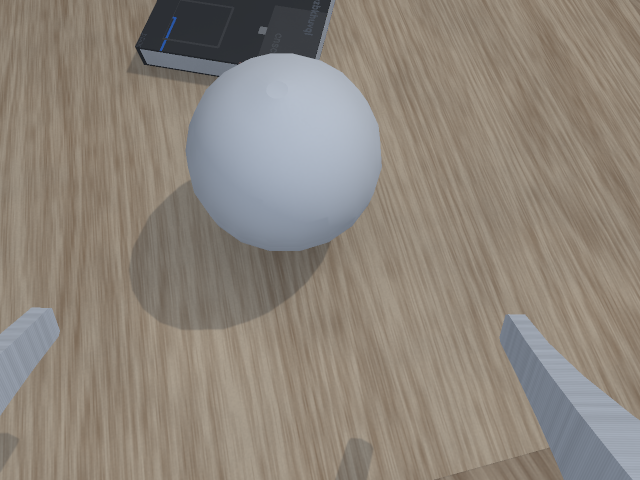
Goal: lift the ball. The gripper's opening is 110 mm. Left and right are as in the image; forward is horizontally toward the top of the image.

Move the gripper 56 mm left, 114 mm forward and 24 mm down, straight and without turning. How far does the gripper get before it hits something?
About 61 mm

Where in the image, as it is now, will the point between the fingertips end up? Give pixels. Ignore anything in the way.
(154, 48)
